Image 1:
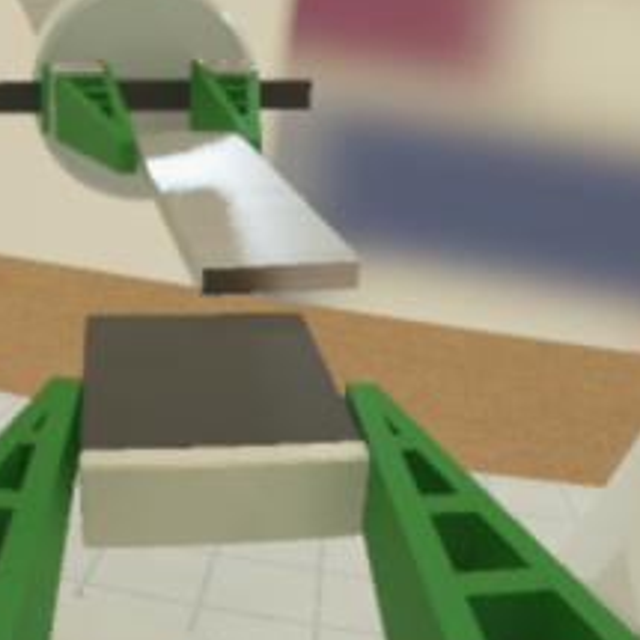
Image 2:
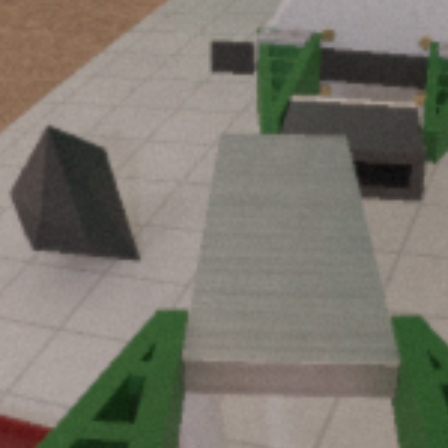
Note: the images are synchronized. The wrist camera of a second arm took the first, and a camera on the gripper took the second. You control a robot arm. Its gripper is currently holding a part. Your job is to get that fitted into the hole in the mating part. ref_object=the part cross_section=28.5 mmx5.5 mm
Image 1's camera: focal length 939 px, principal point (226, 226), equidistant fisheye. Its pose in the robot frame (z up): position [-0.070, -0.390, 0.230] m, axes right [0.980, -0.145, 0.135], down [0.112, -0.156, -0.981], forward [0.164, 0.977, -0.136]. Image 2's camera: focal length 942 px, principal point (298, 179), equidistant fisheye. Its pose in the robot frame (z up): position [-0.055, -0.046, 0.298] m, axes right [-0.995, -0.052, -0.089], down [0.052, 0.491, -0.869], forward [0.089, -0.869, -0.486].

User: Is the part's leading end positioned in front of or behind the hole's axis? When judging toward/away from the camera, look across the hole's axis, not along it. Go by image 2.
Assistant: In front
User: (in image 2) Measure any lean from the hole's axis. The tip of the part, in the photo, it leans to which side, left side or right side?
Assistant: left
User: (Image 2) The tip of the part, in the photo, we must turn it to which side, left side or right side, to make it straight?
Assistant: right
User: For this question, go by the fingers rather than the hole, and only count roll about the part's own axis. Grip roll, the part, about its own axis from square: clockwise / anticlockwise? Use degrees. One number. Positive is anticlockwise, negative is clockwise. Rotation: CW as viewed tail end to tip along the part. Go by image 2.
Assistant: 0.0
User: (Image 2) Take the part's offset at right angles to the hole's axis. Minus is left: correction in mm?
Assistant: 16.5 mm
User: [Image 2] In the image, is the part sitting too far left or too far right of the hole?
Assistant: Left
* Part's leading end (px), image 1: (282, 278)
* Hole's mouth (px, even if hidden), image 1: (194, 347)
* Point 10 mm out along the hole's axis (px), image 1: (188, 322)
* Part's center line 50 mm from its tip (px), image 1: (221, 194)
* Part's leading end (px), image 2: (283, 145)
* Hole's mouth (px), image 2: (350, 173)
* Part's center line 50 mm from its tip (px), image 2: (285, 232)
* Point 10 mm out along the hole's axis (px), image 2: (349, 187)
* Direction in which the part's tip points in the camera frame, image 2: [-0.03, -0.34, 0.94]
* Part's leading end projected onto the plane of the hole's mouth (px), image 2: (286, 134)
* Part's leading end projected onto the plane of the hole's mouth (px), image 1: (291, 298)
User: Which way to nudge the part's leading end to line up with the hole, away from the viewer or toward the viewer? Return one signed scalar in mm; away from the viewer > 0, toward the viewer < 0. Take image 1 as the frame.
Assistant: +3.0
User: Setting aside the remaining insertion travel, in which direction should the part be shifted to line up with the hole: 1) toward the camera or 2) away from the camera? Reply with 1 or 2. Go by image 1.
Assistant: 2
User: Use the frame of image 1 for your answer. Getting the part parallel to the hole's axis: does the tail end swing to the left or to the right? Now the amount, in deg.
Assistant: Right, 5.0 degrees
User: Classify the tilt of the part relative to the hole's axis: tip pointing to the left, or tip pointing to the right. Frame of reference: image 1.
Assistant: Right
